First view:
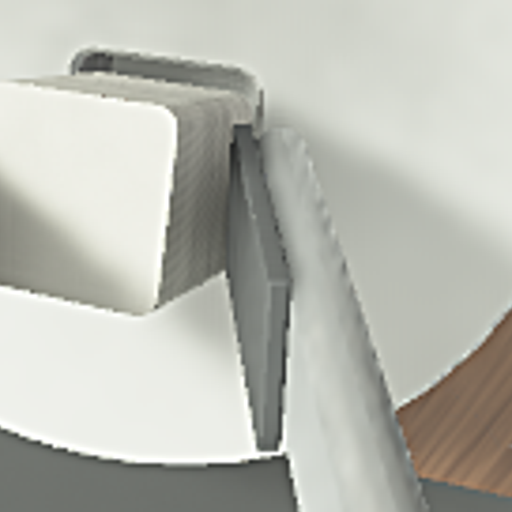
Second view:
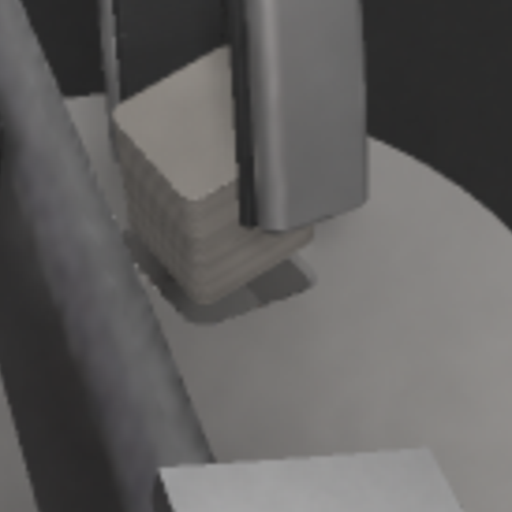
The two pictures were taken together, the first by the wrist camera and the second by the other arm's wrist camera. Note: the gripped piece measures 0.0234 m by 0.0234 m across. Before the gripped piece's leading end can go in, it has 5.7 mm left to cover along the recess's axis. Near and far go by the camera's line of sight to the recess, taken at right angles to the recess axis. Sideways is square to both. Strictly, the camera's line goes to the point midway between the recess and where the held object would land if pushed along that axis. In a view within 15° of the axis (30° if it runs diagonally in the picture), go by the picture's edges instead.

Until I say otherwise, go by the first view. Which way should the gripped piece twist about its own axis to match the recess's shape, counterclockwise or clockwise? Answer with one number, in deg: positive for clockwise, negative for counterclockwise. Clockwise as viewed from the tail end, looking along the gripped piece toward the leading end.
1
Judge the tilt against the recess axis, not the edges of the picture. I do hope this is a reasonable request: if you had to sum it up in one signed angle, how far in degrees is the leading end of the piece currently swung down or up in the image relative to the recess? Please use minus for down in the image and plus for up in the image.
-17°
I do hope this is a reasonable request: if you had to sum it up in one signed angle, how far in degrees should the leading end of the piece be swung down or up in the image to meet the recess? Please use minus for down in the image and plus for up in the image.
+17°
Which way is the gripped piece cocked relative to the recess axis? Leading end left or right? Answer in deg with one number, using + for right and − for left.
5
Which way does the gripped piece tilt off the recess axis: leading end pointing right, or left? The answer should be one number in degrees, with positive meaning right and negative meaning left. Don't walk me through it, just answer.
5
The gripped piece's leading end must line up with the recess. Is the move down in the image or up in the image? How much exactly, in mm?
0 mm
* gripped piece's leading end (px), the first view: [156, 171]
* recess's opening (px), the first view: [161, 150]
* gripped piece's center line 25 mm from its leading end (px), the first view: [76, 195]
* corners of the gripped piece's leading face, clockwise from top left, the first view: [83, 69], [254, 95], [231, 277], [64, 243]
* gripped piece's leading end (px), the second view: [220, 227]
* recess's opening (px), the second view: [217, 258]
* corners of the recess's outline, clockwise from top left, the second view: [117, 235], [236, 198], [317, 281], [195, 324]
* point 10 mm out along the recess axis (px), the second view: [226, 211]
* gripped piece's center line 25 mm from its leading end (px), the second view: [211, 128]
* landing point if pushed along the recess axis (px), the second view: [215, 254]
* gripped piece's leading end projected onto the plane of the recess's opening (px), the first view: [169, 154]
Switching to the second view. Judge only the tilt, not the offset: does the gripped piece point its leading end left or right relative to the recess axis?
right
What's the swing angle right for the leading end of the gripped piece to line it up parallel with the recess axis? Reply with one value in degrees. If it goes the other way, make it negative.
-10
